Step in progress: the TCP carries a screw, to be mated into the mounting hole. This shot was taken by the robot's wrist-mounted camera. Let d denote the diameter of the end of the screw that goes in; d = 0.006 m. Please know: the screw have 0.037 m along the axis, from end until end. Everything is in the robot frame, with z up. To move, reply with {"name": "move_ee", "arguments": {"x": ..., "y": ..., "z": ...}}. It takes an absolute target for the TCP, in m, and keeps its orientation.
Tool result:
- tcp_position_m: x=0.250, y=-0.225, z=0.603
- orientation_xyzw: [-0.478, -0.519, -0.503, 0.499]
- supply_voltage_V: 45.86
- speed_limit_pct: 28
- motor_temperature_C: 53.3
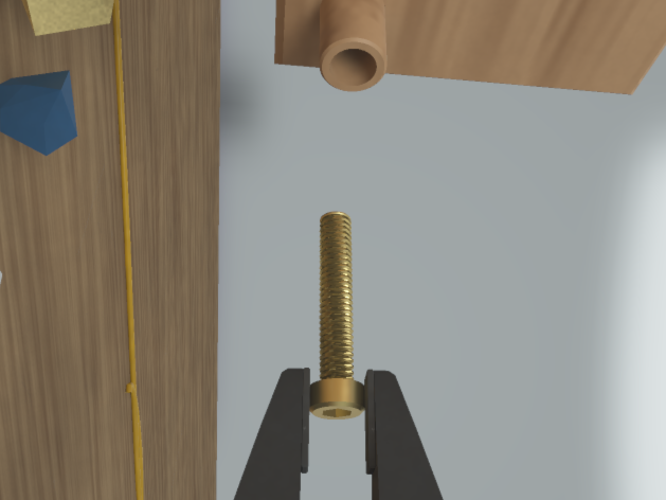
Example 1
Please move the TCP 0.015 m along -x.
{"name": "move_ee", "arguments": {"x": 0.235, "y": -0.225, "z": 0.603}}
